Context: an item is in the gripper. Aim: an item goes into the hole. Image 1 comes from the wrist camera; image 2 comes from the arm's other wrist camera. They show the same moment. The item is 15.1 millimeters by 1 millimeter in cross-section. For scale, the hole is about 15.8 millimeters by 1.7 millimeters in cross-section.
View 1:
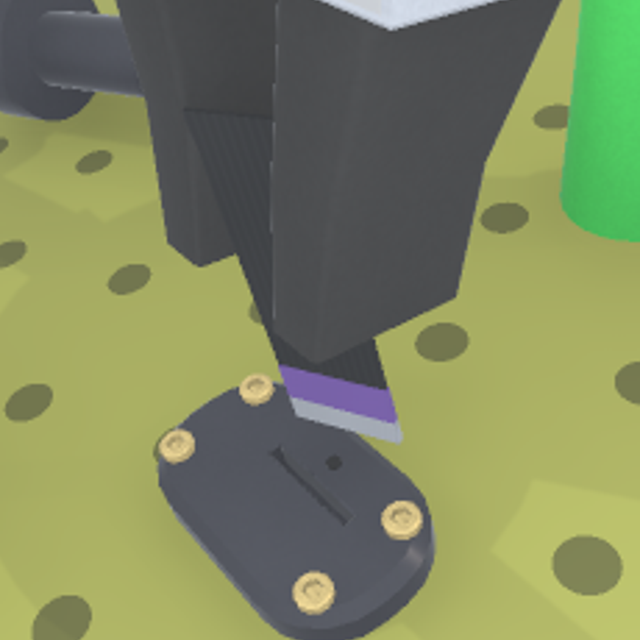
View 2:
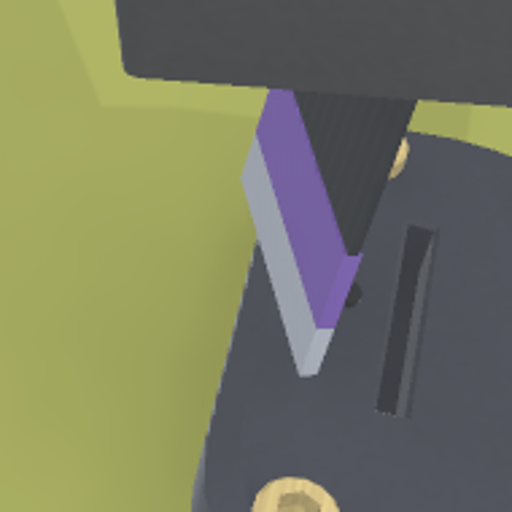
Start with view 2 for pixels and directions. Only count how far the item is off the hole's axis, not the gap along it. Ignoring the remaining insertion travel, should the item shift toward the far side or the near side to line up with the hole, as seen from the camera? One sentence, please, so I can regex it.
It should shift toward the far side.

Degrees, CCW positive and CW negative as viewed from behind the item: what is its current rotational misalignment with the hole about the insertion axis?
24°

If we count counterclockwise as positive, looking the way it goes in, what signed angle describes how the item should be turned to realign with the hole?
-24°

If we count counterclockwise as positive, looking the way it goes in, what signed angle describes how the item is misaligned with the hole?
24°

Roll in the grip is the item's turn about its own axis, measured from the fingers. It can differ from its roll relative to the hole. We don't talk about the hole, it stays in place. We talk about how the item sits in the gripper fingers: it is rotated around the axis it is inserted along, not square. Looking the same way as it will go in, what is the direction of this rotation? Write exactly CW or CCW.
CCW

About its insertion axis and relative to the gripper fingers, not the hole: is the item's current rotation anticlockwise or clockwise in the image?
anticlockwise

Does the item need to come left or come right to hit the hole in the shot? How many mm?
Right, 8 mm

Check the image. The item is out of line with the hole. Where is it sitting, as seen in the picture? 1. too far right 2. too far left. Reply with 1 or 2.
2
